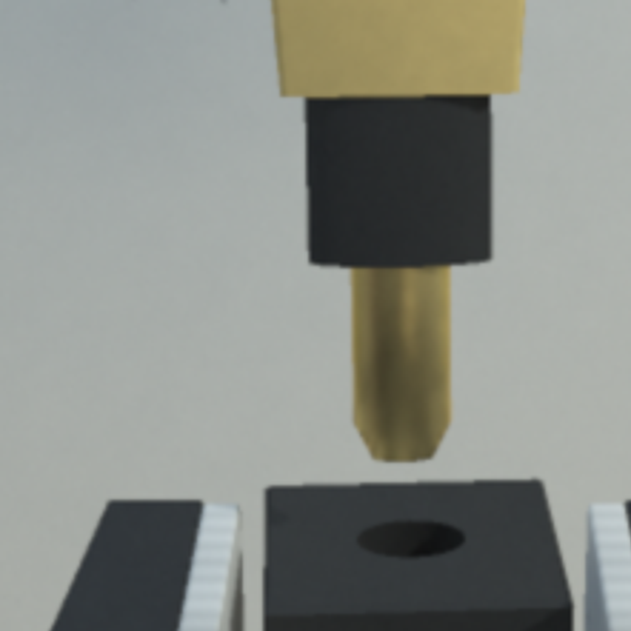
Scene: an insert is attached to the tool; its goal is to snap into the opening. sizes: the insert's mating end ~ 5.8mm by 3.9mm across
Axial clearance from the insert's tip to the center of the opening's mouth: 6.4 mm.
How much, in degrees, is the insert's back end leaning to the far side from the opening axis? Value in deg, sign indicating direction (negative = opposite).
11

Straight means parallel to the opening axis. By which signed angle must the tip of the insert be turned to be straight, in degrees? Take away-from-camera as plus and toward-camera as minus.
+11°

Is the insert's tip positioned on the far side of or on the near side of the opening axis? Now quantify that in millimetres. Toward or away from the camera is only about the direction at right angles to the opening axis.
1.9 mm to the near side

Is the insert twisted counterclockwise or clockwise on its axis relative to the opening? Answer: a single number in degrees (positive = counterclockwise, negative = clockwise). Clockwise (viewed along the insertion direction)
0
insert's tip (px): [403, 457]
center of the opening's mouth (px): [411, 538]
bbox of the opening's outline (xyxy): [357, 520, 465, 557]
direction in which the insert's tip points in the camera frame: [0.01, 0.98, 0.20]
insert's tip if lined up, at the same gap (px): [411, 443]
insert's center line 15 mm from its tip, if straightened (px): [402, 214]
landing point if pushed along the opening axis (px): [403, 553]
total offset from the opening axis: 1.9 mm
